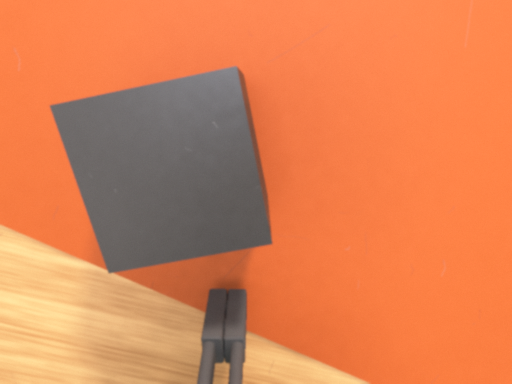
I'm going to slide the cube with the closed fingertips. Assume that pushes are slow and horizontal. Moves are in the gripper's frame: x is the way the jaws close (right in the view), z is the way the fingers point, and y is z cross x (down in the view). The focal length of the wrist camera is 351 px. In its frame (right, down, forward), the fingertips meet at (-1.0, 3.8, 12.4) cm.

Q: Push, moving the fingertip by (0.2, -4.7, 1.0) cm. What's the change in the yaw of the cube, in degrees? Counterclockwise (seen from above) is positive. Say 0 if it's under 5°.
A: 20

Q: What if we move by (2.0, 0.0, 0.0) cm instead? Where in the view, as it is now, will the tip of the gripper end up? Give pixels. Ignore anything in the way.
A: (286, 300)
